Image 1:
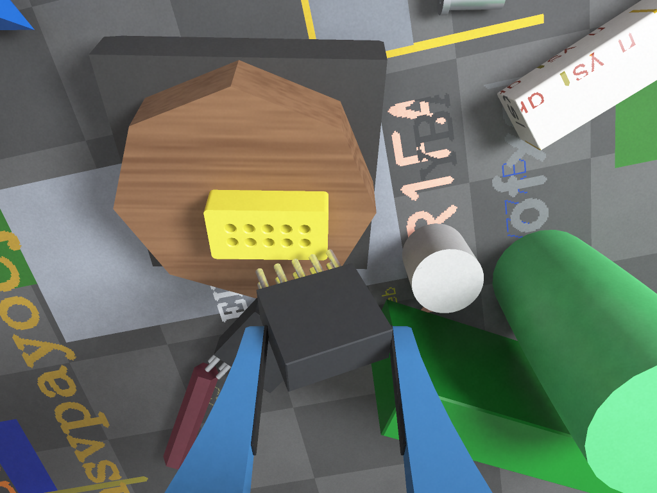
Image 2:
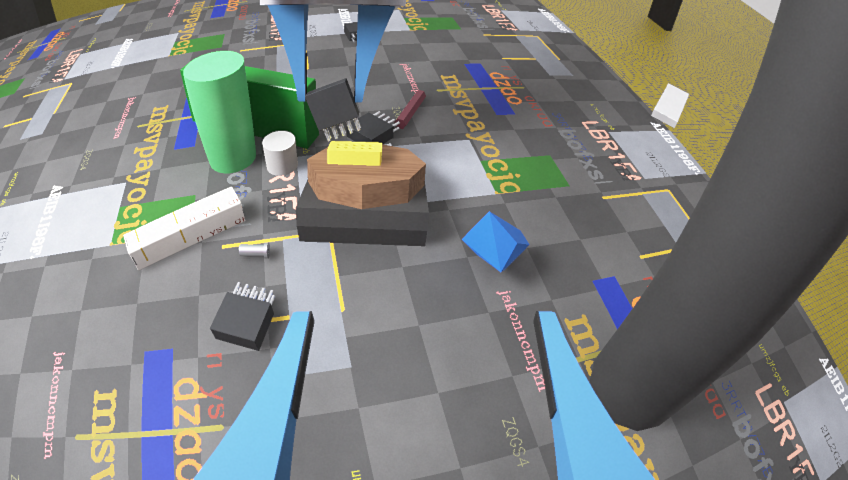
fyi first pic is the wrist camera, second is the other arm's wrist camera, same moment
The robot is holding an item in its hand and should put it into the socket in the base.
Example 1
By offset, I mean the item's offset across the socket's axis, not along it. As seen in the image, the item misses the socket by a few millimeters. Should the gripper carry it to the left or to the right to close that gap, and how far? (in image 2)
To the right, 7.0 mm

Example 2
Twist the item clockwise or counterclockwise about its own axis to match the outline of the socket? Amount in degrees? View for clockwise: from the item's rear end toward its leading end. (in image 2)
1° clockwise

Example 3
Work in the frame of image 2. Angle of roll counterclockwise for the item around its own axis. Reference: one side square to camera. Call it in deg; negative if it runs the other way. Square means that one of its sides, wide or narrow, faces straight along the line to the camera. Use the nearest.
-11

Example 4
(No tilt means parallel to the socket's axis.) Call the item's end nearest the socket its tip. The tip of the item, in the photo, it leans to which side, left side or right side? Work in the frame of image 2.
right

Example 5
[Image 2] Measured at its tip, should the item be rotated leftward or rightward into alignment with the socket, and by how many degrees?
Leftward, 21°

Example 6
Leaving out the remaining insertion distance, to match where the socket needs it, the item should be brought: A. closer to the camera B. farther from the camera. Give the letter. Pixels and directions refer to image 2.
A

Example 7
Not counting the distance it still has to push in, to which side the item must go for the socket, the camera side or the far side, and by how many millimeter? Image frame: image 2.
To the camera side, 7.3 mm.
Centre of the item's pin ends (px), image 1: [295, 268]
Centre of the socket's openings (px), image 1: [267, 236]
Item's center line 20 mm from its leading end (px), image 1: [320, 320]
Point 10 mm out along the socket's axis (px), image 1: [264, 261]
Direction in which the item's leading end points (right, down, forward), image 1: [-0.37, -0.63, 0.69]
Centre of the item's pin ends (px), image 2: [344, 134]
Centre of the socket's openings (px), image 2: [355, 146]
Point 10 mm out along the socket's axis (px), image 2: [355, 131]
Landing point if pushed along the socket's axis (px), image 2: [344, 142]
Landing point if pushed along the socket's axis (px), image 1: [296, 253]

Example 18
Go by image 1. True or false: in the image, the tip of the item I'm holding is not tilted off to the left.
False
